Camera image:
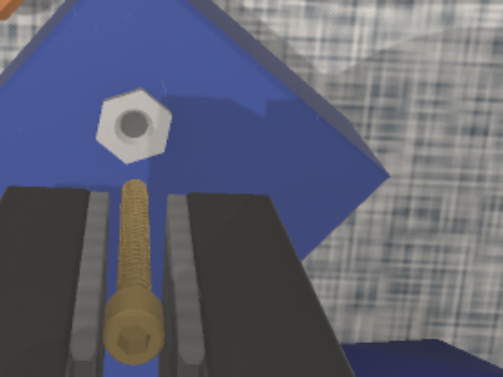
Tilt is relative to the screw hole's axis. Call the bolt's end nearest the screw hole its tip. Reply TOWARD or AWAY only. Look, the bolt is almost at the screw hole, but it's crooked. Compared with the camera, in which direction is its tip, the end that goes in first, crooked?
AWAY
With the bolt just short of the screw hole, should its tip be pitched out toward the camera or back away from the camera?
Out toward the camera
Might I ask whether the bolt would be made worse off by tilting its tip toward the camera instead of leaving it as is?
No
